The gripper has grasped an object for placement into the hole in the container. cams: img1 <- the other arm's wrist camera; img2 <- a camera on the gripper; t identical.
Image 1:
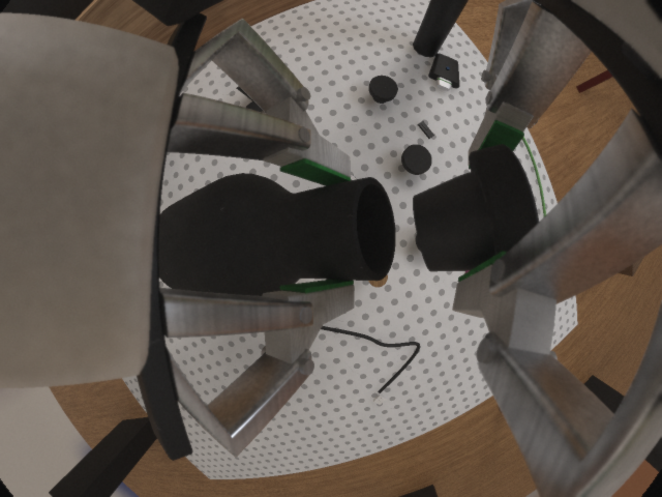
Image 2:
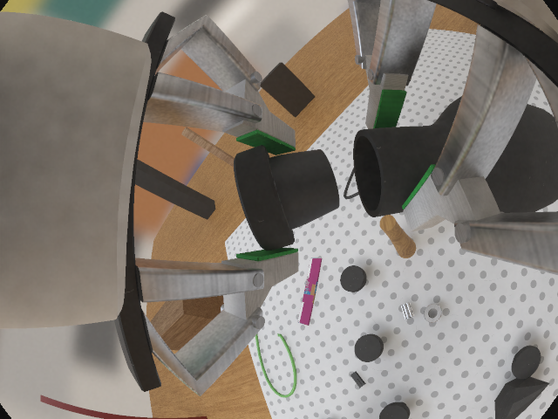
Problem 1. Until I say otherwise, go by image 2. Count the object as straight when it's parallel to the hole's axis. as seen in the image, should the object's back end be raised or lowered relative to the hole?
it should be raised.
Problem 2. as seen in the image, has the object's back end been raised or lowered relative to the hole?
it's been lowered.
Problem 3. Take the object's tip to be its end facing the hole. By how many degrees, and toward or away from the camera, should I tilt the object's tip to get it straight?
3 degrees, toward the camera.
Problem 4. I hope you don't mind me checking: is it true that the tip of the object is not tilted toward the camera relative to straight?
Yes
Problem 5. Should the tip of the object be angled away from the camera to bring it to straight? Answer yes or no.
no
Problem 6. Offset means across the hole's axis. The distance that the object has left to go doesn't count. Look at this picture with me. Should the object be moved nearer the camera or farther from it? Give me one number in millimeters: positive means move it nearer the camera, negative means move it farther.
+4.2 mm
